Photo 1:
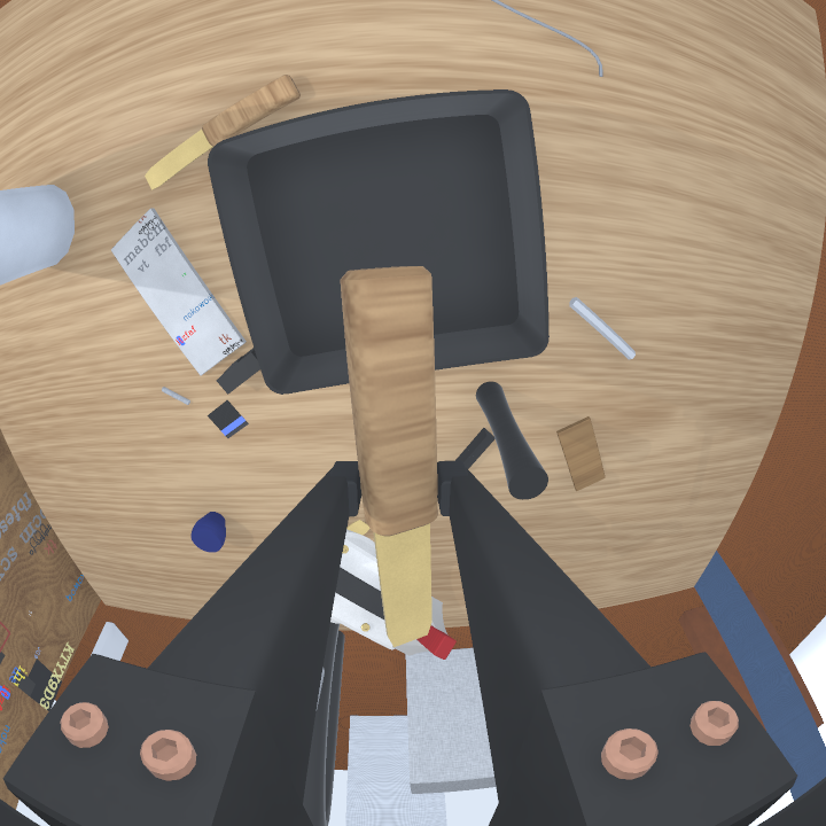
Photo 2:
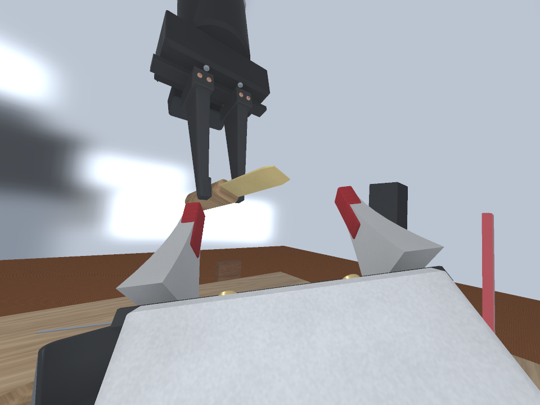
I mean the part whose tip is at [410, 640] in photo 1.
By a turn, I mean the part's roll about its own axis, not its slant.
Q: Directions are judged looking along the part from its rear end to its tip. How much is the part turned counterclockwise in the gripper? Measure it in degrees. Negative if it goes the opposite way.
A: 23
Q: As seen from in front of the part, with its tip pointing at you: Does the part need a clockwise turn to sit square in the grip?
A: No
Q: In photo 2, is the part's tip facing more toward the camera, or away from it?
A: Toward
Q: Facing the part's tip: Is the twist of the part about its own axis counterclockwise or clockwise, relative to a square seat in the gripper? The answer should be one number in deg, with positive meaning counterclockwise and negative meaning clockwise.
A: -23
